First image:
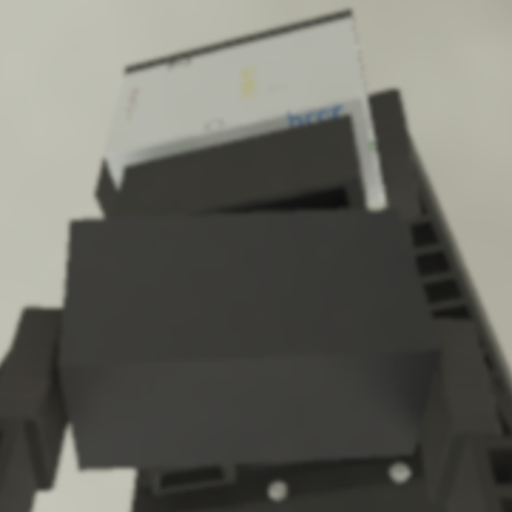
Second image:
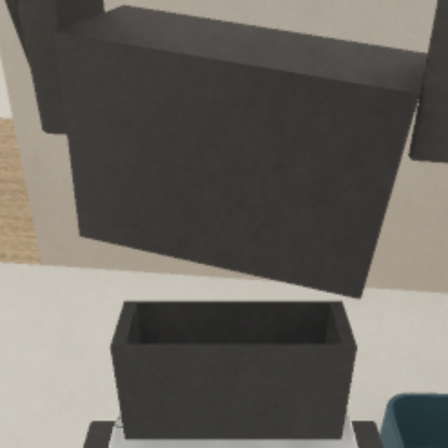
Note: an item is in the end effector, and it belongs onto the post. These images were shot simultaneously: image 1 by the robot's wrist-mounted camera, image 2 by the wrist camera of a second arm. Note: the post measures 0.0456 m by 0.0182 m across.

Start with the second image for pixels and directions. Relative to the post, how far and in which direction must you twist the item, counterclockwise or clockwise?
Twist it 16° counterclockwise.
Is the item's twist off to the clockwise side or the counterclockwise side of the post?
clockwise
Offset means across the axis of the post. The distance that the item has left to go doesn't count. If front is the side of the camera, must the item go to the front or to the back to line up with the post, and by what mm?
To the front, 6.0 mm.
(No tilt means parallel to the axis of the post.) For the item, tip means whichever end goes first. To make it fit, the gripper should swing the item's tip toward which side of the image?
Right
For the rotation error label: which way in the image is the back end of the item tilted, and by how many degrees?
Right, 5°
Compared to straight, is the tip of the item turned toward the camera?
No
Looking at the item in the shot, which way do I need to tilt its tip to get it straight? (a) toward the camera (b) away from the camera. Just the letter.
a
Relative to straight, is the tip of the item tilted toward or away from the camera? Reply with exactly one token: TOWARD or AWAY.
AWAY
